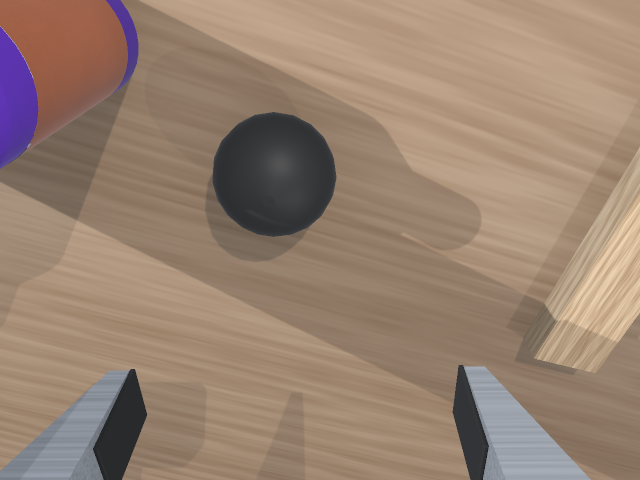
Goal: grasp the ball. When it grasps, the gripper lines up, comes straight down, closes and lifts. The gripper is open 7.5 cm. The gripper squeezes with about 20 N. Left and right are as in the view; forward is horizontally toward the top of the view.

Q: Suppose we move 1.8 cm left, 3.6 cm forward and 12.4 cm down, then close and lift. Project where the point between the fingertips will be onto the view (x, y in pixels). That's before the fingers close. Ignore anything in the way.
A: [268, 104]

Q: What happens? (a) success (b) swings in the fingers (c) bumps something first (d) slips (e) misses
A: e
